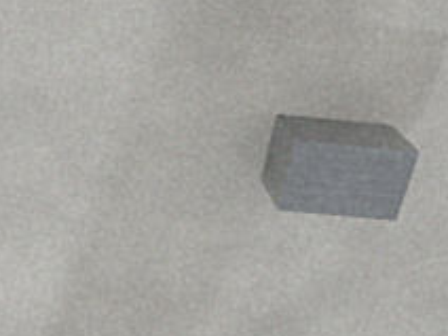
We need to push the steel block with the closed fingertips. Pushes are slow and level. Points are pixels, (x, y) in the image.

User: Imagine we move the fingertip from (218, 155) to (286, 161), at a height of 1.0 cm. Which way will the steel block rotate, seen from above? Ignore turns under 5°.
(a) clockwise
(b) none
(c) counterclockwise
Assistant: b
